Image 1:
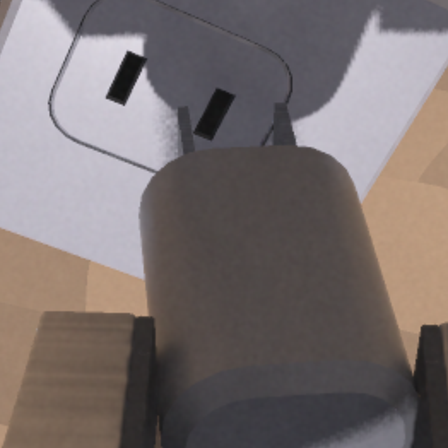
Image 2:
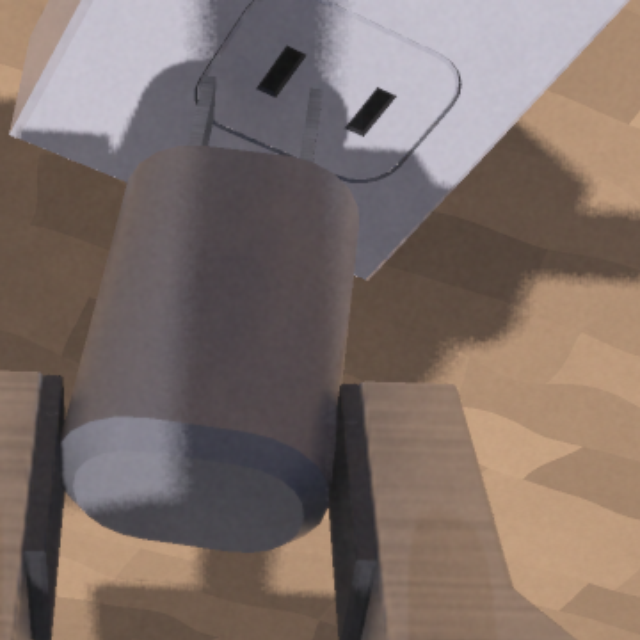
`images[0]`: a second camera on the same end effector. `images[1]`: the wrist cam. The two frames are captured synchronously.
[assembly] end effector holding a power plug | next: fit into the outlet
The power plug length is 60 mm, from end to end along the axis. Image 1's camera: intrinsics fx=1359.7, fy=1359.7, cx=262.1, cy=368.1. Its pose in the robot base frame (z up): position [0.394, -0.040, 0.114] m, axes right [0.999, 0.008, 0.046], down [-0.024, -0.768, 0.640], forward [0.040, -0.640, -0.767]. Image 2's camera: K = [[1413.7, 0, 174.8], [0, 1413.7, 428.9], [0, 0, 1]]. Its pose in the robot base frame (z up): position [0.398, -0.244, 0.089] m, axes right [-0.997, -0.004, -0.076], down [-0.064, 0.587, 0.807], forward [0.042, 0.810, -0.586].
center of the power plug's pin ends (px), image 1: [230, 123]
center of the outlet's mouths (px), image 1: [170, 96]
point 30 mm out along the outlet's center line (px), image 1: [169, 223]
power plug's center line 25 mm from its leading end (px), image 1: [253, 237]
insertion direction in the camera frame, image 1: [-0.05, -0.64, 0.77]
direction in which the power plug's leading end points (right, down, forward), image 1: [-0.12, -0.67, 0.74]
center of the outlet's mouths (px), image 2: [326, 92]
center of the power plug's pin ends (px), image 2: [261, 101]
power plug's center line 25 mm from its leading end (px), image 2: [235, 246]
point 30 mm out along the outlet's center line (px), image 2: [322, 274]
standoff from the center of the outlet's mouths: 4.3 mm
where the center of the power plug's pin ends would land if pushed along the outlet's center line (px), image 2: [263, 77]
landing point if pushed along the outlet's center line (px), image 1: [229, 107]

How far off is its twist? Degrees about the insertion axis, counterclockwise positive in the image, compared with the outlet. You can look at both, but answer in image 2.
+25

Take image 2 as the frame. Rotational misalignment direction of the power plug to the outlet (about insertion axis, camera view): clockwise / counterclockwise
counterclockwise

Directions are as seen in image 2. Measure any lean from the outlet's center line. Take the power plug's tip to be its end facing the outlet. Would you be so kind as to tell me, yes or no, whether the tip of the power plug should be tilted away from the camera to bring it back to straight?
No

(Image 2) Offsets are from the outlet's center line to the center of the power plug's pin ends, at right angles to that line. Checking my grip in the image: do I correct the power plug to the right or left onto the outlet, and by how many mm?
Right, 7.8 mm

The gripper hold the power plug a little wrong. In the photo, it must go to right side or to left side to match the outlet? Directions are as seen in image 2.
Right side

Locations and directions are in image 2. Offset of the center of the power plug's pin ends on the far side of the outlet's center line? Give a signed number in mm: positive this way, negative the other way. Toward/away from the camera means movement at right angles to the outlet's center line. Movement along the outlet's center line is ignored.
-2.1

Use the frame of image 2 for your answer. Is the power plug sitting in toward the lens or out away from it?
in

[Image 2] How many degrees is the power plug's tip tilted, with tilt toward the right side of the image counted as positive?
4°

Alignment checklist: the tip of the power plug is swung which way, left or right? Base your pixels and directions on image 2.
right
